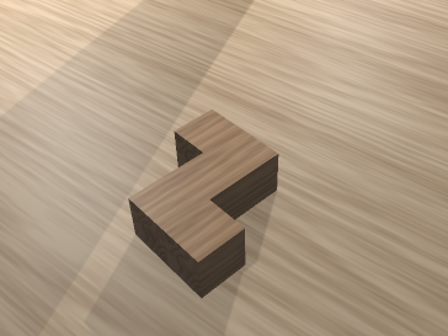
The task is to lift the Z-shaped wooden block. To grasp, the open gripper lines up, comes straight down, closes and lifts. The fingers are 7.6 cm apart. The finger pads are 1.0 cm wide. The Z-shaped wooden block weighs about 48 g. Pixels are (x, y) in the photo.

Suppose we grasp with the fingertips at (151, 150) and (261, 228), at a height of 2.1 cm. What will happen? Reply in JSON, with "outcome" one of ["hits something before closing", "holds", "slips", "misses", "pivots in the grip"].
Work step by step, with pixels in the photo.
Way in: clear.
The fingers overlap it by 0.5 cm from their tips.
Width at the pads: 2.6 cm
Once gripped, the pads press on it head-on.
Weight: about 48 g
Center of mass: (207, 193), 0.3 cm horizontally from the middle of where it's gripped
The pads can hold that.
Answer: {"outcome": "holds"}
